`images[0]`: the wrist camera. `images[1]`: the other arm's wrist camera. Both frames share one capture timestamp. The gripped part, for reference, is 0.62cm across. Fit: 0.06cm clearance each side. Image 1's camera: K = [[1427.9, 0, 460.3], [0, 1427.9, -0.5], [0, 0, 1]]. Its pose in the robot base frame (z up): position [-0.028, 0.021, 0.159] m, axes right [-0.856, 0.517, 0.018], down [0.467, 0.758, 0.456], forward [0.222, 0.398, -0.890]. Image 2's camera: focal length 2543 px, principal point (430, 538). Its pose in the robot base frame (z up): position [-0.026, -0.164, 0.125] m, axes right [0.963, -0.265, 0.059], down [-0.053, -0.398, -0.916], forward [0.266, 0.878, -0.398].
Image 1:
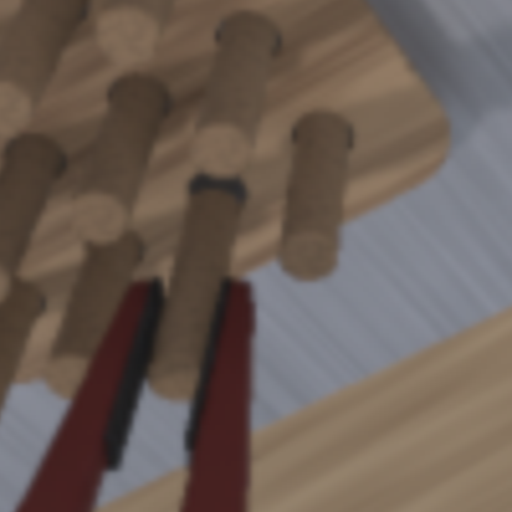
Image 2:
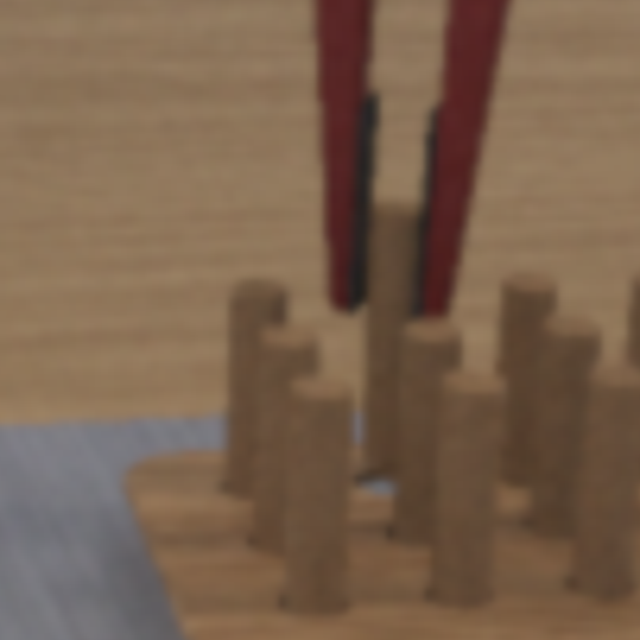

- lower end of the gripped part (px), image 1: (214, 208)
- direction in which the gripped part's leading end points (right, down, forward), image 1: [-0.03, -0.46, 0.89]
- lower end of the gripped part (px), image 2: (387, 458)
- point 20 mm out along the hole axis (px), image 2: (395, 311)
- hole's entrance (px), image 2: (385, 481)
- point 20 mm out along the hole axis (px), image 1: (191, 301)
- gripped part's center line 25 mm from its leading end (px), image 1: (183, 351)
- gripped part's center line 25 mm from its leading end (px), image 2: (397, 243)
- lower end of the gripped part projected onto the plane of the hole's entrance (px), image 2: (386, 480)
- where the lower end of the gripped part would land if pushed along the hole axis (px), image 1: (217, 196)
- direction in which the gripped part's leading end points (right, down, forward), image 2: [-0.05, 0.92, 0.39]
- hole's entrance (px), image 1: (216, 193)
